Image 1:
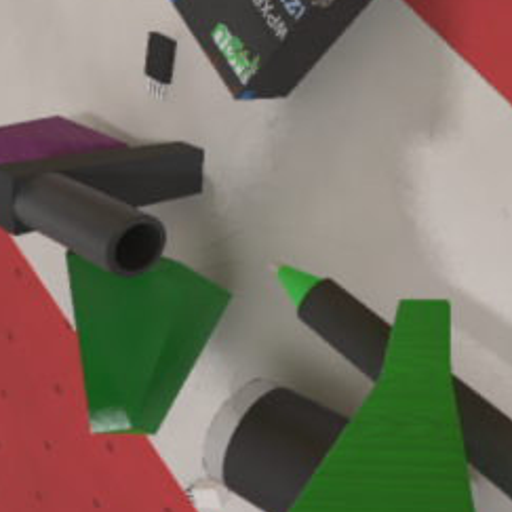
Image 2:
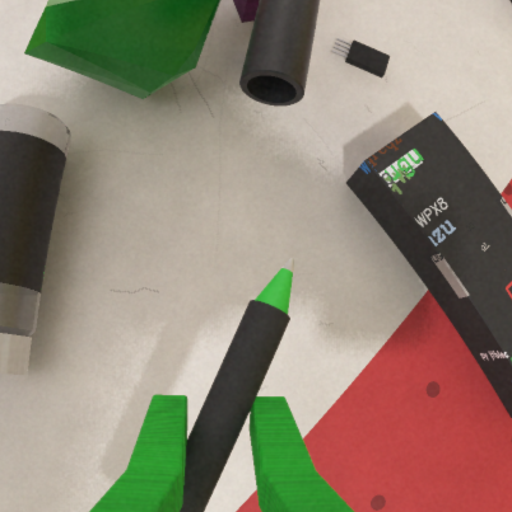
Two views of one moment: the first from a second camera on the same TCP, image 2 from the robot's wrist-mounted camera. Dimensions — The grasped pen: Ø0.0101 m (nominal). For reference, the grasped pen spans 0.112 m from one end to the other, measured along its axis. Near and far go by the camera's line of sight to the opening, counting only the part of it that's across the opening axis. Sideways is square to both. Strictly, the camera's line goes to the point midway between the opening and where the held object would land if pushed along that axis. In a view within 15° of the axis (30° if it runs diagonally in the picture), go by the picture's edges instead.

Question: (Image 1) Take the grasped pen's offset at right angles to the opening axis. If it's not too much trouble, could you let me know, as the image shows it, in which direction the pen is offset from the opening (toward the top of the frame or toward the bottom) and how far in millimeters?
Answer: Toward the top of the frame, 9.6 mm
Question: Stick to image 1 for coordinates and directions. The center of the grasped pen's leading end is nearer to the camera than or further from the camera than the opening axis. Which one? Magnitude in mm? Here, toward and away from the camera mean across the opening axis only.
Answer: 8.3 mm nearer
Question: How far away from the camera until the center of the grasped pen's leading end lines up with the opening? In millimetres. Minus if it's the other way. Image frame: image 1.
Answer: 8.3
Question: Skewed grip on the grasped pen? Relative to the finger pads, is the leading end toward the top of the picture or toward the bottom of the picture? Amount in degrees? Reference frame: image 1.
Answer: 23.4 degrees up
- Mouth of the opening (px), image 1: (138, 247)
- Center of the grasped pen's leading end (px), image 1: (270, 262)
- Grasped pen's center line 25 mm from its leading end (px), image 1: (357, 332)
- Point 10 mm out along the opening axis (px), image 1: (164, 260)
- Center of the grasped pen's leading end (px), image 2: (292, 258)
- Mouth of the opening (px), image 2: (271, 89)
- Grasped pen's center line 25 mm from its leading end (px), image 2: (249, 356)
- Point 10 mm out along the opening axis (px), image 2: (265, 121)
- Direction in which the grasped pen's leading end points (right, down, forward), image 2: [0.41, -0.91, 0.06]
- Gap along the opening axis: 44.5 mm
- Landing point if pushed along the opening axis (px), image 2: (320, 99)
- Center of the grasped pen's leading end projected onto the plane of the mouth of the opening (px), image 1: (135, 201)
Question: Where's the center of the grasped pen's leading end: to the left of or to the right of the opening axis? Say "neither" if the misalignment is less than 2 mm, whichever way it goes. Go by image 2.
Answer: Right
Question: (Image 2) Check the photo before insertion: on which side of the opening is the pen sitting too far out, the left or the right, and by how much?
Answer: The right, 12.7 mm
